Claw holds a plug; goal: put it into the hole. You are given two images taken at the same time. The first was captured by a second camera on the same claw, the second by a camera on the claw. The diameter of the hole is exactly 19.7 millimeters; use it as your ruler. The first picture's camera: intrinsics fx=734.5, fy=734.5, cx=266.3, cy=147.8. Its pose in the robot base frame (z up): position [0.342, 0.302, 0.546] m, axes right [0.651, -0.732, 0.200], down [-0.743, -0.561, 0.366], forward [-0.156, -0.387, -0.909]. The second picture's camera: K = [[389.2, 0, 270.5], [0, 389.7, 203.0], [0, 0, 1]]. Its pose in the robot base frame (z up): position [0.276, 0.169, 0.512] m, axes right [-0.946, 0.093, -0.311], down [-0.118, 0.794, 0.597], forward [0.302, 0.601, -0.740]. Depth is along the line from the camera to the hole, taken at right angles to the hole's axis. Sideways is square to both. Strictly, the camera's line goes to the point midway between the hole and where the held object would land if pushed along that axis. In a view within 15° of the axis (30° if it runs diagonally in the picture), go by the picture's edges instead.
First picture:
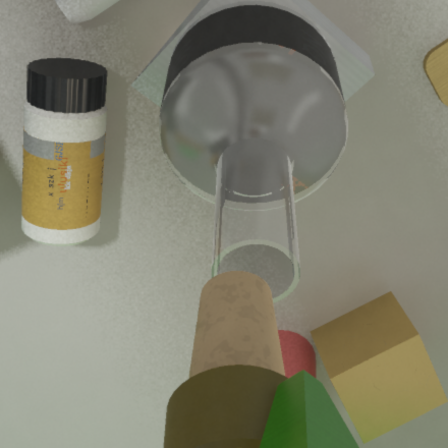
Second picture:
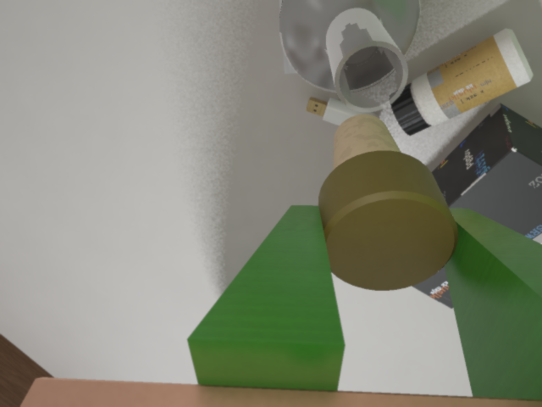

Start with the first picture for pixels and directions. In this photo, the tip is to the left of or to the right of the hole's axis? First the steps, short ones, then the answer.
Tip at (236, 297), hole at (255, 273)
Gap along the axis ≈ 19.4 mm
Pushed straight in, it lands at (237, 240)
Its miss has a component of 18.8 px to the left
Scale that way ≈ 4.0 px/mm
Offset = 18.8 / 4.0 = 4.7 mm
Answer: Left
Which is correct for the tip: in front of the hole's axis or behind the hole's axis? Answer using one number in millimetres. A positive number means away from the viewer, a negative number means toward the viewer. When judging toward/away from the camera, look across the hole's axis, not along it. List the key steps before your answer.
The first picture: tip at (236, 297), hole at (255, 273)
The second picture: tip at (361, 139), hole at (370, 78)
Let g be the gap along the axis, d the offset away from the first picture's camera, and s the offset to the right in the first picture
s ≈ -4.7 mm
In the first picture it looks 5.1 mm out along the axis: 0.68 g + 0.73 d + 0.01 s = 5.1
In the second picture it looks -9.1 mm across the axis (right is positive): 0.95 d - 0.3 s = -9.1
Solving: g = 19.4 mm, d = -11.1 mm
Answer: -11.1
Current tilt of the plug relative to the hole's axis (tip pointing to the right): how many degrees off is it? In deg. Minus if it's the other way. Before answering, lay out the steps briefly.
Tip at (236, 297)
30 mm back along its center line: (237, 410)
If it were straight, that would be at (234, 410)
The difference has a component of 3.1 px to the right
At about 5.28 px/mm, that's 3.1 / 5.28 = 0.6 mm
Its rear end leans asin(0.6 / 30) = 1° that way, so its tip points to the left
Answer: -1
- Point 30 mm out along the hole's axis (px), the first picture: (257, 367)
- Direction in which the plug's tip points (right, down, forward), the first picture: [-0.04, -0.55, 0.84]
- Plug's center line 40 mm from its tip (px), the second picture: (382, 227)
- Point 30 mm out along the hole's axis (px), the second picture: (388, 120)
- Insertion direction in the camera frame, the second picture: [0.05, -0.61, 0.79]
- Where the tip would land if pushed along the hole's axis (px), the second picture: (353, 111)
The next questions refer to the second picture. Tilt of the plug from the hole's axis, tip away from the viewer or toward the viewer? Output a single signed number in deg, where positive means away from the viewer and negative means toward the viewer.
1
